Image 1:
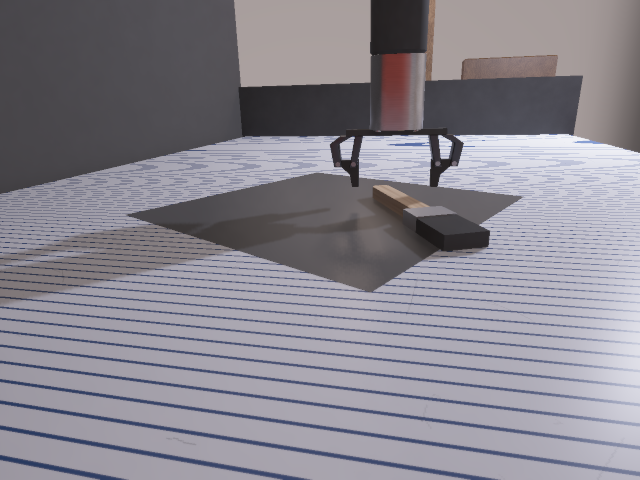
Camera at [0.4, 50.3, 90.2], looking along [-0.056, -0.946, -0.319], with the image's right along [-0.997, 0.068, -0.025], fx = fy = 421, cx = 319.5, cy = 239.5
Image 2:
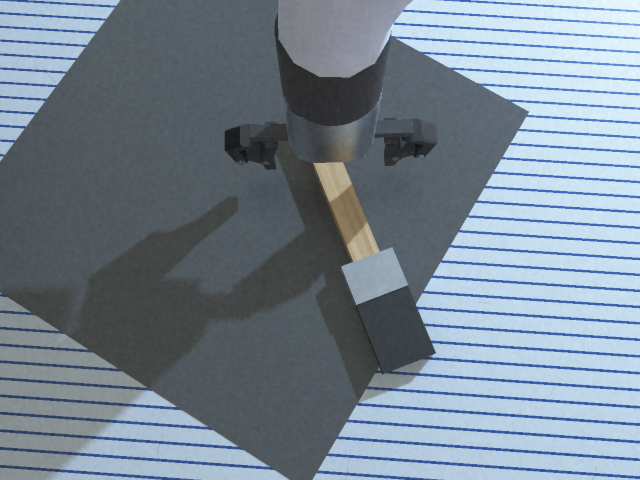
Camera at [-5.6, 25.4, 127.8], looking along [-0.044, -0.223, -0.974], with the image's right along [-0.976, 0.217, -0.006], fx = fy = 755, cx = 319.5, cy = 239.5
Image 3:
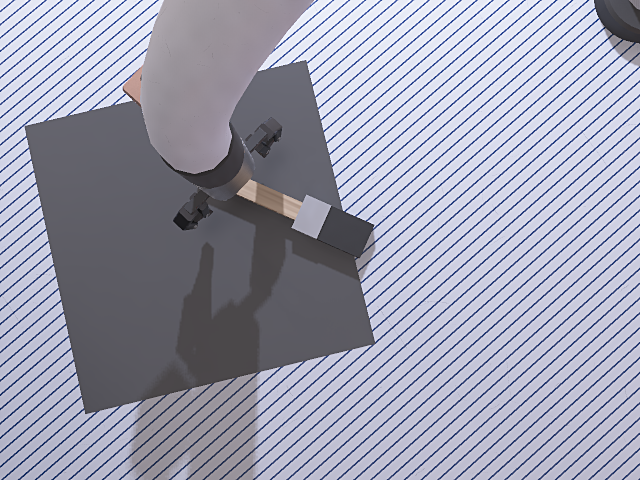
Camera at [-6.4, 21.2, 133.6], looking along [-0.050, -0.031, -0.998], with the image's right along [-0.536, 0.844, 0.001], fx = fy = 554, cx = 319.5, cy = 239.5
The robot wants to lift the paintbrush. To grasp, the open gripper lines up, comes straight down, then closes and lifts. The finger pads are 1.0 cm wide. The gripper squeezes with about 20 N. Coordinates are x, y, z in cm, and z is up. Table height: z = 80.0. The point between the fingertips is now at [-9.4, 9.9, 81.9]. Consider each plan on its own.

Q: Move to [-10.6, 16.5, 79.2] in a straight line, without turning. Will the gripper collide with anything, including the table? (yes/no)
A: yes

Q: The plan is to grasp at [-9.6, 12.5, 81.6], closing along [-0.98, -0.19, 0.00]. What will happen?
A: The fingers miss it, and close on air.

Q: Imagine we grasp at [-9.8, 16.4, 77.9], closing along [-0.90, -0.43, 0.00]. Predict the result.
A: A finger hits the table on the way in.
